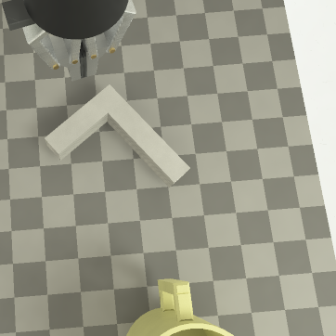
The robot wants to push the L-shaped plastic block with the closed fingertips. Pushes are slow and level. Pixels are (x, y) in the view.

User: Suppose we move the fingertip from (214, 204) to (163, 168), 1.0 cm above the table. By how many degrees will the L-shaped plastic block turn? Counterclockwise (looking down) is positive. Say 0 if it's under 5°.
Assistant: 0
